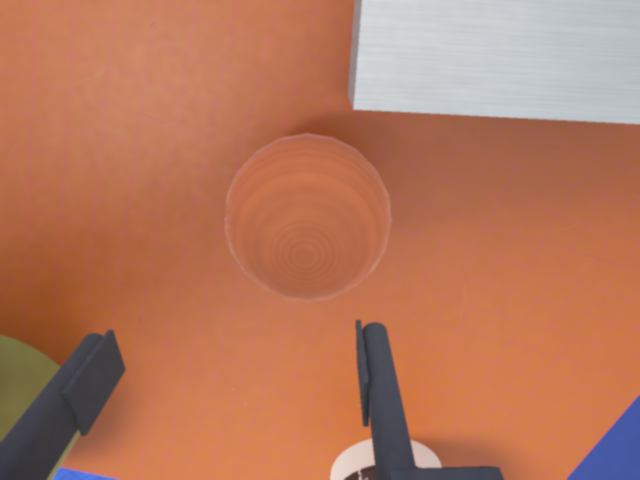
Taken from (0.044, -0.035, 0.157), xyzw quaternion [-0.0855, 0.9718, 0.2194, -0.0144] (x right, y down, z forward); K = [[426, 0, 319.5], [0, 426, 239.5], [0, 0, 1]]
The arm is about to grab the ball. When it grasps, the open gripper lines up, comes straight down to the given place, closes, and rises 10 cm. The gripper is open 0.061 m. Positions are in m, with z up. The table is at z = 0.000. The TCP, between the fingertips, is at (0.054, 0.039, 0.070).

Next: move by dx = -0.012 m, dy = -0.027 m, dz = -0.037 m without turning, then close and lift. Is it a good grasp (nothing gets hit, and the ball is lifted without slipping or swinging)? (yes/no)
yes

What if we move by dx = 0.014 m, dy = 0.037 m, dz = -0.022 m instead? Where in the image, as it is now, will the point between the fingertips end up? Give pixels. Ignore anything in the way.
(198, 382)

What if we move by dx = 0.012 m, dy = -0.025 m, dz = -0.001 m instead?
(195, 251)

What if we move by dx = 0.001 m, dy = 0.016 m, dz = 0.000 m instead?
(227, 391)
